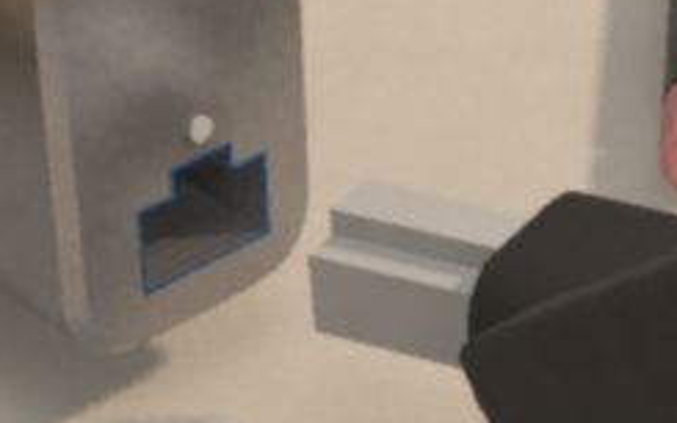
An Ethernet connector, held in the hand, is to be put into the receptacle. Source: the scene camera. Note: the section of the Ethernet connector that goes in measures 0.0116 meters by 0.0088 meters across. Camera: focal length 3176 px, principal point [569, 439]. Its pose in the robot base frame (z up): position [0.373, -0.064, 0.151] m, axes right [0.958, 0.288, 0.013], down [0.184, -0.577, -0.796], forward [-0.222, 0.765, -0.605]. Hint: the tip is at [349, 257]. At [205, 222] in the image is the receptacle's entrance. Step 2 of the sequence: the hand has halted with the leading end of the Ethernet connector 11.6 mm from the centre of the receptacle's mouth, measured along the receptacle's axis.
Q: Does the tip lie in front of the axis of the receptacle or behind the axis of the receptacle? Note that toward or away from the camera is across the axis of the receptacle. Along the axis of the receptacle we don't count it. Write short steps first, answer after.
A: Tip at [349, 257], receptacle at [205, 222]
Gap along the axis ≈ 11.6 mm
Pushed straight in, it lands at [249, 197]
Its miss has a component of 24.8 px away from the viewer
Scale that way ≈ 8.63 px/mm
Offset = 24.8 / 8.63 = 2.9 mm
Answer: Behind
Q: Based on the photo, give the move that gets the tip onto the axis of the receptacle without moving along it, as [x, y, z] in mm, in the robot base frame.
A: [-2.1, -4.0, -0.3]
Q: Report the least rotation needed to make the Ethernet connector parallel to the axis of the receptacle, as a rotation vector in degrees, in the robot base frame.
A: [2, 4, -17]
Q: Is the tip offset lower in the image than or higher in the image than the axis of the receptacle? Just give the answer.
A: Higher
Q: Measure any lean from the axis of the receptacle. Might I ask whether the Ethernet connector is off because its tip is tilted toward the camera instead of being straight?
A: Yes
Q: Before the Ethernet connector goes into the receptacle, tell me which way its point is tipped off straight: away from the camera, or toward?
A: Toward
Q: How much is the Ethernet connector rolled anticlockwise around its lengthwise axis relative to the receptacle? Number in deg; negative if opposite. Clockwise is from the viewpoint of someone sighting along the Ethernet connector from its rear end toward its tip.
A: -2
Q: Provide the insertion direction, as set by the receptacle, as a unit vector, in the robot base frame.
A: [-0.88, 0.47, 0.00]
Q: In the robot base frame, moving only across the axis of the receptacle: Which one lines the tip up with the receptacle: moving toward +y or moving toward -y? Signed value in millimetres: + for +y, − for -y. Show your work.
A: Move toward the bottom of the picture ≈ 3.5 mm, along [-0.34, -0.64, -0.69]
Move away from the viewer ≈ -2.9 mm, along [0.33, 0.61, -0.72]
y: 3.5 × -0.64 + -2.9 × 0.61 = -4.0 mm
Answer: -4.0
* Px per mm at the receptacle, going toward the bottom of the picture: 13.1
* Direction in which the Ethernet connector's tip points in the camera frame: [-0.88, -0.23, 0.41]
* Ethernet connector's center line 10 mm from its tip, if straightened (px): [441, 312]
